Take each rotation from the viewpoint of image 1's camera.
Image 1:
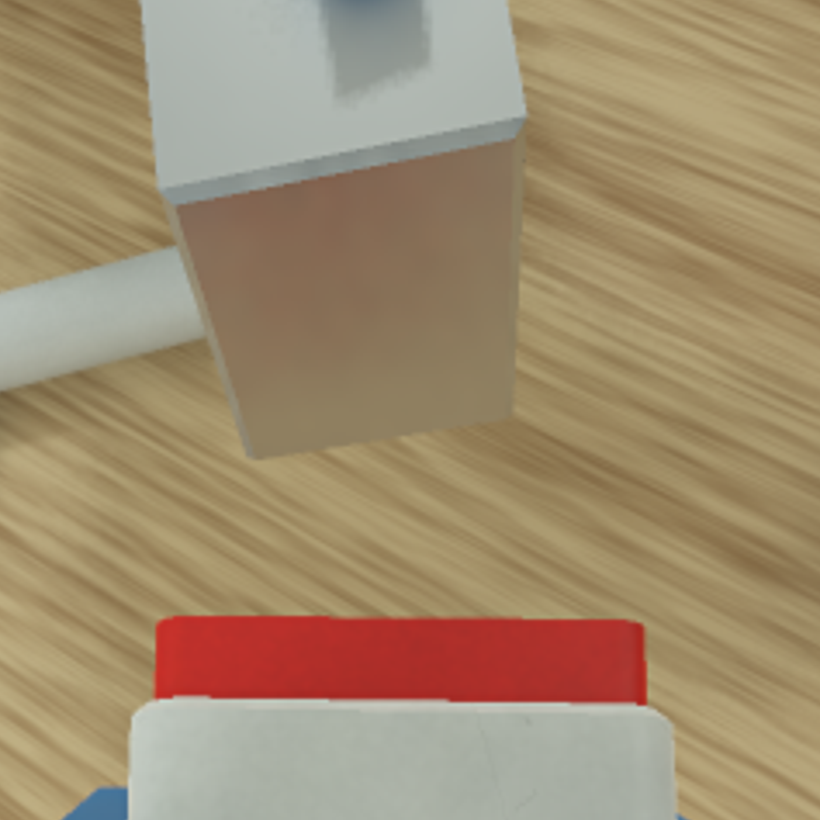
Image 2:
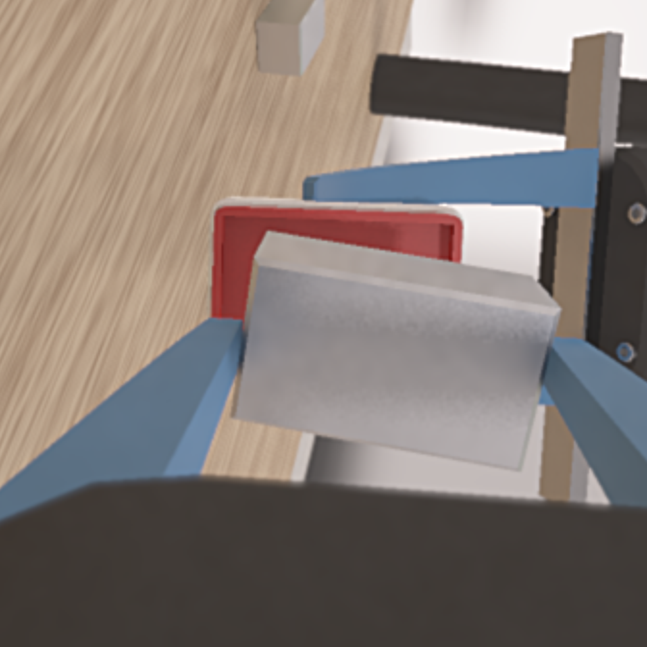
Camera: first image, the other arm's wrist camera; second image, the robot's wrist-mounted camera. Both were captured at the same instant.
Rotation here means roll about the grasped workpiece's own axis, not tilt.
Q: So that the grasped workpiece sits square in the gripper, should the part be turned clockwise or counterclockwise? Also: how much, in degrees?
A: 7 degrees clockwise
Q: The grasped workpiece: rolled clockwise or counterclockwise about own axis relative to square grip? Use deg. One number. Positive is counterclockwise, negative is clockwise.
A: 7
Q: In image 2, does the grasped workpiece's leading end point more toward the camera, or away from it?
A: Away
